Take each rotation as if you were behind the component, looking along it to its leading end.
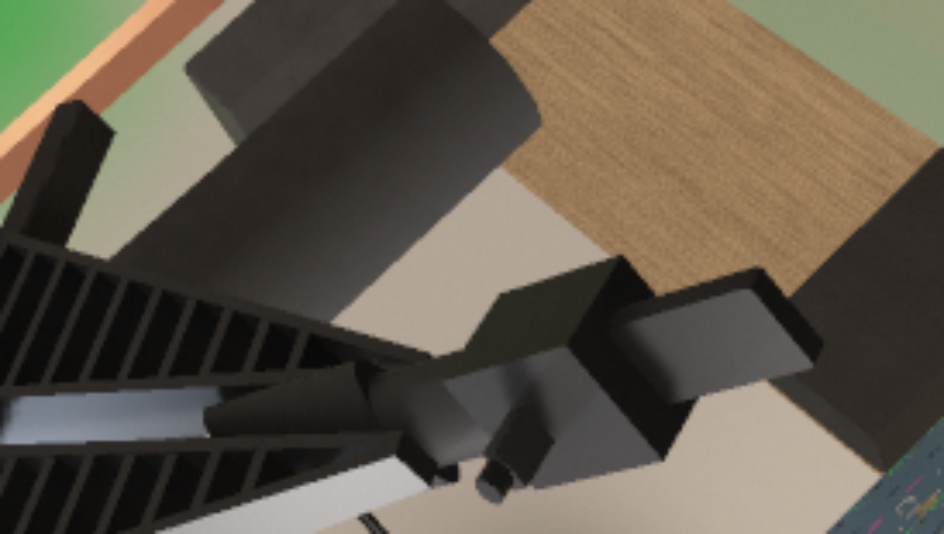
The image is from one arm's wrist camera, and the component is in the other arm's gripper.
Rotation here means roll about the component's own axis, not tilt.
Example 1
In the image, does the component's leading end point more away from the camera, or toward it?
Toward

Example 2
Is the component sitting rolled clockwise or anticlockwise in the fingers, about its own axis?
Anticlockwise
